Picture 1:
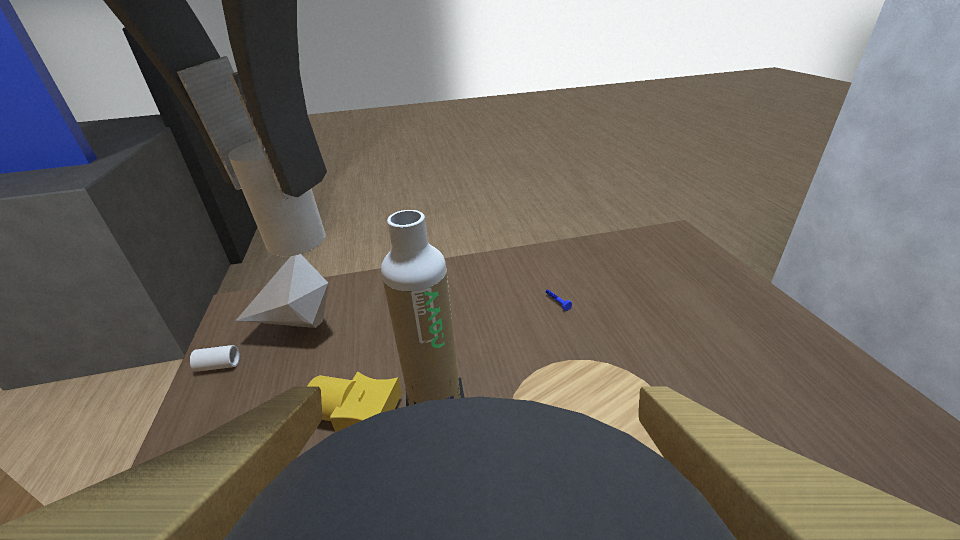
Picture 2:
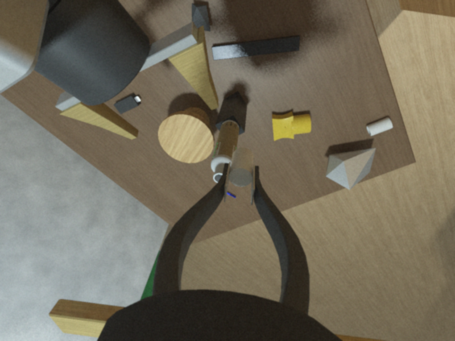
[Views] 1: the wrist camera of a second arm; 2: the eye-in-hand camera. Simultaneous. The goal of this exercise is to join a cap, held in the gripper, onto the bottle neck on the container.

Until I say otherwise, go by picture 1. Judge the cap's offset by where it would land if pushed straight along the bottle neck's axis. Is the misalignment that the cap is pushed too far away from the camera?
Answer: No
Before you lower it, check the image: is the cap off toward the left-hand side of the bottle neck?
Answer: Yes
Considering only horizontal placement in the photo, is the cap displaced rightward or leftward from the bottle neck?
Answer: It's displaced leftward.
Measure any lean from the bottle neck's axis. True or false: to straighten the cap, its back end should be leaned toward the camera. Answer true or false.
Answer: false
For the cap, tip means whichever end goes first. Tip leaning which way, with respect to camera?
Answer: Away from the camera.
